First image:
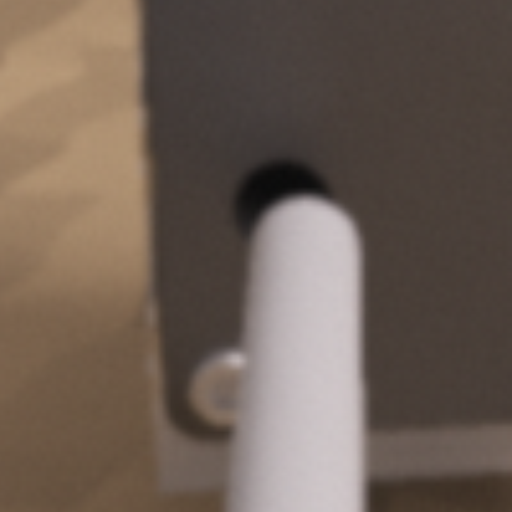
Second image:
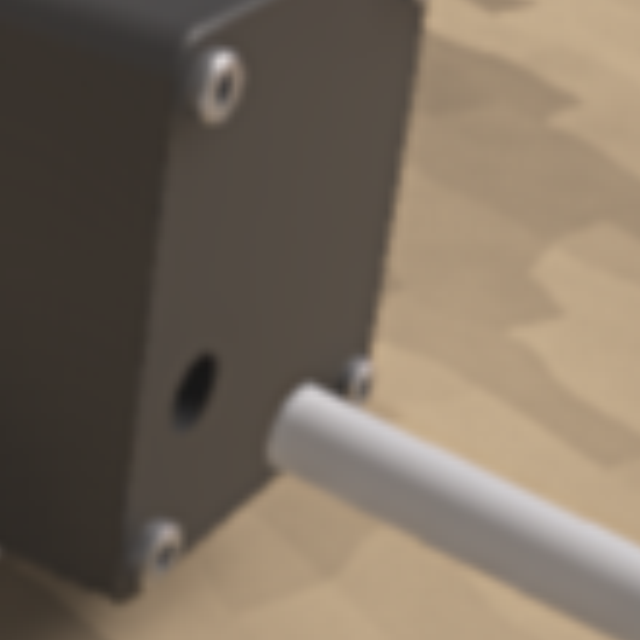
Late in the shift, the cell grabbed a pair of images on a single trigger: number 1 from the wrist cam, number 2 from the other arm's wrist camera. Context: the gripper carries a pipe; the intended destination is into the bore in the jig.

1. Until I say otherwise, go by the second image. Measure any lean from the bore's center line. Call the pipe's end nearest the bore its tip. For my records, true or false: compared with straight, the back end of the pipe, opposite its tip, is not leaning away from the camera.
True
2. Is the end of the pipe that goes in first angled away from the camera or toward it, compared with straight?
away
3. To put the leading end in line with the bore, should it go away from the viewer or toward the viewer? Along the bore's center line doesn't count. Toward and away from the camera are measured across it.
Toward
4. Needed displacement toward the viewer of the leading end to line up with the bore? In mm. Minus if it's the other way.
+0.8
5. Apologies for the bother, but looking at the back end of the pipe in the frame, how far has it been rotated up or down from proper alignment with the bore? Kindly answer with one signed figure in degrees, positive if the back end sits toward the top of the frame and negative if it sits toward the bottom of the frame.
-4°
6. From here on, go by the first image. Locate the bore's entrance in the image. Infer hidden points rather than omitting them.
(282, 208)
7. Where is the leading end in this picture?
(305, 249)
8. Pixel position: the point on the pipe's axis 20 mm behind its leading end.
(301, 350)
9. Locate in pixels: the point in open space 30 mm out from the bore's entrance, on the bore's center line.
(315, 343)
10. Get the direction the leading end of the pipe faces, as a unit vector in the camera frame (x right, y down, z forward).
[0.00, -0.31, 0.95]
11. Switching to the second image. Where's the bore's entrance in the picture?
(194, 393)
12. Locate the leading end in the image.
(294, 428)
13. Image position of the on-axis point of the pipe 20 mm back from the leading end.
(475, 519)
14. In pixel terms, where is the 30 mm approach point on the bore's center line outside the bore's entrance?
(478, 509)
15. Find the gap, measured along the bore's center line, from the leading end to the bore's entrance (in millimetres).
10.3
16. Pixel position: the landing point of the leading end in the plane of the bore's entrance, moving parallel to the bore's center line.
(199, 389)
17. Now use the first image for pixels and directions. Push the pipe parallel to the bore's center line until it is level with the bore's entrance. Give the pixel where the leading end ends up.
(294, 207)
